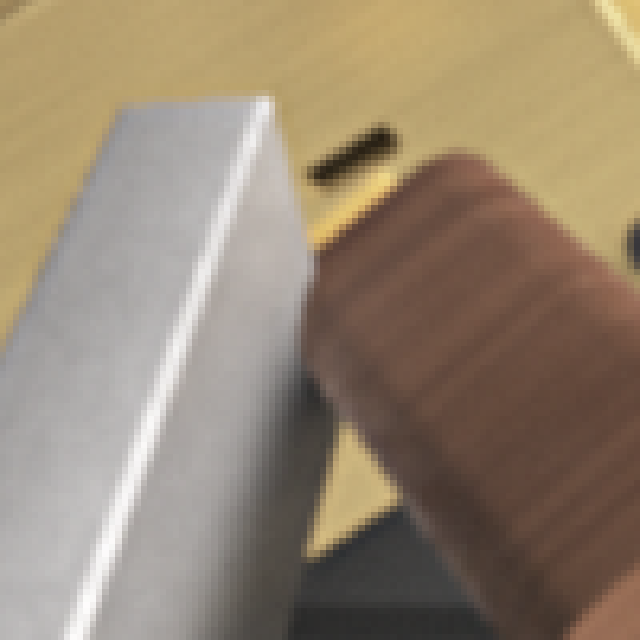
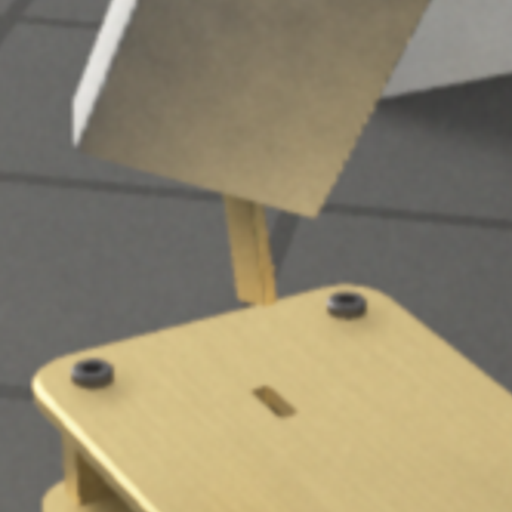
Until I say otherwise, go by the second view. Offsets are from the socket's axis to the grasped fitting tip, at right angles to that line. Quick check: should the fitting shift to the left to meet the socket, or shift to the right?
It should shift to the right.

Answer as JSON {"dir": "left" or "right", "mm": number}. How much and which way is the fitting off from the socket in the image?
{"dir": "left", "mm": 1.6}

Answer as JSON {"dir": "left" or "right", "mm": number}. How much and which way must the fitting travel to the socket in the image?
{"dir": "right", "mm": 1.6}

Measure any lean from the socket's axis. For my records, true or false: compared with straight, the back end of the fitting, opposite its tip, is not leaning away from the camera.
False

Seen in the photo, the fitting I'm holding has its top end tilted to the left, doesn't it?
Yes

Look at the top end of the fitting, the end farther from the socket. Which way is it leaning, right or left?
Left

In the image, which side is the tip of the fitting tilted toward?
Right
